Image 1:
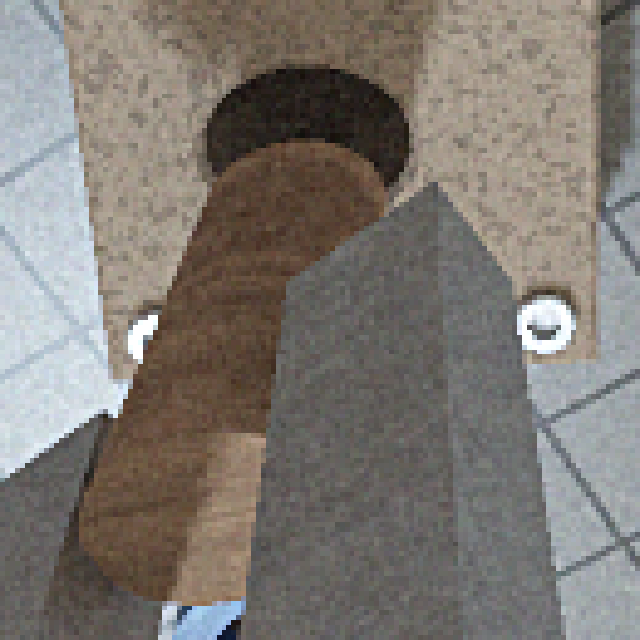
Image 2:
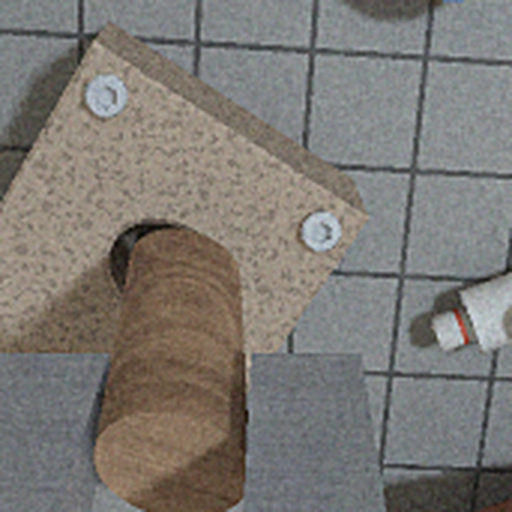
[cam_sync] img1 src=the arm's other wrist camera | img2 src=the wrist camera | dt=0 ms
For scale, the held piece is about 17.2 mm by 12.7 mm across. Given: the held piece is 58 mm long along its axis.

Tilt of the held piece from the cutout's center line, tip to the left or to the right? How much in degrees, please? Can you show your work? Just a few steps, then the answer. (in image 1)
Tip at (294, 207)
50 mm back along its center line: (222, 459)
If it were straight, that would be at (255, 488)
The difference has a component of 35.7 px to the left
At about 14.5 px/mm, that's 35.7 / 14.5 = 2.5 mm
Its rear end leans asin(2.5 / 50) = 3° that way, so its tip points to the right
=> 3 deg right
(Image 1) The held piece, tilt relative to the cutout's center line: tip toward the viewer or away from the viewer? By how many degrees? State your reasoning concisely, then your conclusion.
If it were straight, the held piece would be seen about 23° from end-on
It's seen about 21° from end-on
Its rear end leans 23 - 21 = 2° toward the viewer, so its tip points away from the viewer
=> 2 deg away
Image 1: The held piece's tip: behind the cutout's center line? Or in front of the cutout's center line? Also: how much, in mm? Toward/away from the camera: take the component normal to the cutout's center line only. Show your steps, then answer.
Image 1: tip at (294, 207), cutout at (306, 146)
Image 2: tip at (185, 270), cutout at (168, 275)
Let g be the gap along the axis, d the offset away from image 1's camera, and s the offset to the right in image 1
s ≈ -0.3 mm
In image 1 it looks 5.7 mm out along the axis: 0.36 g + 0.93 d = 5.7
In image 2 it looks -1.2 mm out along the axis: 0.31 g - 0.78 d - 0.54 s = -1.2
Solving: g = 5.6 mm, d = 4.0 mm
=> 4.0 mm behind
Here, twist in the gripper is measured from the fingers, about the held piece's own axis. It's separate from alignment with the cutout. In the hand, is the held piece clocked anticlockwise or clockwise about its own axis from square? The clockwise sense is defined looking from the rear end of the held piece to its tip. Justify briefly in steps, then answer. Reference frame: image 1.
Across its tip, its midline runs from (207, 228) to (383, 186)
Square in the fingers, that would run from (223, 256) to (368, 156)
So it's rolled about 21° clockwise
=> clockwise
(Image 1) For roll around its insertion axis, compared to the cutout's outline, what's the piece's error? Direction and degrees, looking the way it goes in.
Counterclockwise 12°
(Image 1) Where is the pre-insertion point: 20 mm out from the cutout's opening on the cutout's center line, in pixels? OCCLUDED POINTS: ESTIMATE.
(295, 232)
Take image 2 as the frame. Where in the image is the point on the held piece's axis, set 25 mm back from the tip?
(181, 338)
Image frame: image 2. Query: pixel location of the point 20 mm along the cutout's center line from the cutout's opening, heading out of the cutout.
(161, 319)
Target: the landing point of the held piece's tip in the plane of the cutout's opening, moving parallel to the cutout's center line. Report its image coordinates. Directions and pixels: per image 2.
(186, 259)
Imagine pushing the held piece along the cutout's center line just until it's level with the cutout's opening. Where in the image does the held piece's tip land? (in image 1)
(298, 184)
